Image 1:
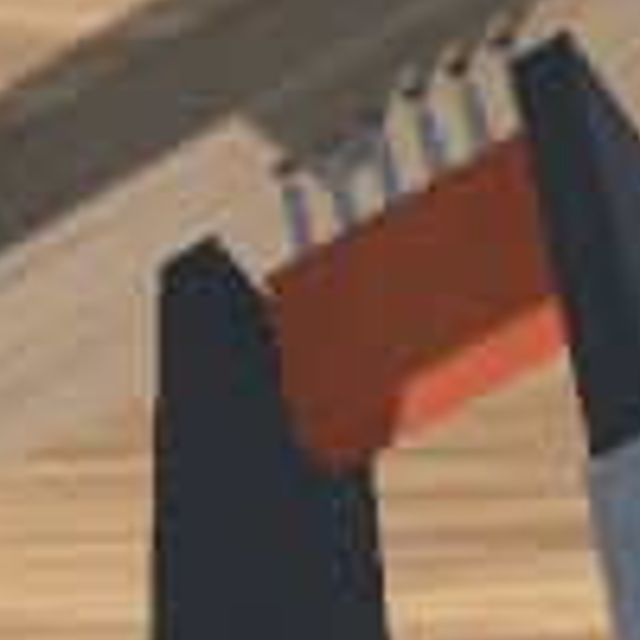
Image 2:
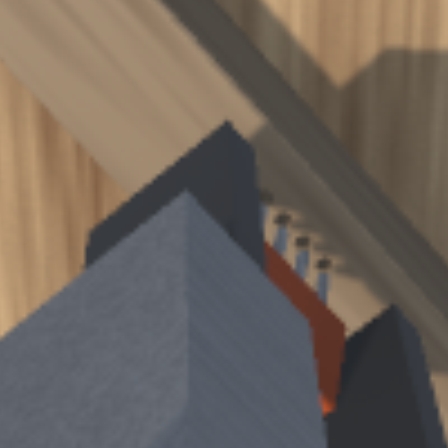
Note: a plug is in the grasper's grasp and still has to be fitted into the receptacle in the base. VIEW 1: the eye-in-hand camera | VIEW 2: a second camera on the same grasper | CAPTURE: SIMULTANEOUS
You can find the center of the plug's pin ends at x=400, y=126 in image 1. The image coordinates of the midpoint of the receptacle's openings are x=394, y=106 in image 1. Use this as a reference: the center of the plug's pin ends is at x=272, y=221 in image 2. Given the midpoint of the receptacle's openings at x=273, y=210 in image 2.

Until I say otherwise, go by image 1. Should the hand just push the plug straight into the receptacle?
Yes. It's lined up and straight, so guide it straight in.
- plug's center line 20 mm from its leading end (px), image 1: x=459, y=343
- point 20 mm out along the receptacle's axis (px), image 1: x=451, y=319
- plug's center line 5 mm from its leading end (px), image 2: x=266, y=246
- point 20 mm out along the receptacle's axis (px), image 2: x=249, y=315
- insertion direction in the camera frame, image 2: [0.16, -0.56, 0.81]
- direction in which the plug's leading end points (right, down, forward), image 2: [0.16, -0.56, 0.81]
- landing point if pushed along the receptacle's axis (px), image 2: x=274, y=210
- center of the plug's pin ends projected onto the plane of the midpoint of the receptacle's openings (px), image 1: x=394, y=105
